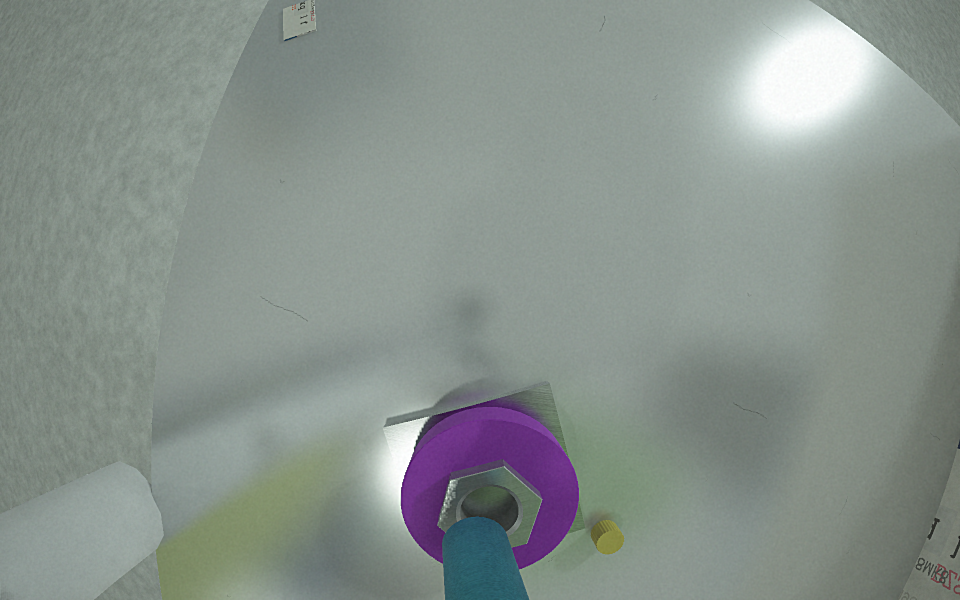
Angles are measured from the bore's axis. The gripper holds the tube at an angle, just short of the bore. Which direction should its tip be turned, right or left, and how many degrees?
Right, 4.7 degrees
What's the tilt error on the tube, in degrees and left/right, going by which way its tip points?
4.7° left
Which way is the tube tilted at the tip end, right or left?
Left
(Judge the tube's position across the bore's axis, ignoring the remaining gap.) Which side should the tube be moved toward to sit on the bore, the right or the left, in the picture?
right
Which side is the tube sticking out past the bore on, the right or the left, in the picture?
left
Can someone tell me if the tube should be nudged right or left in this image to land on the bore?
It should be nudged right.
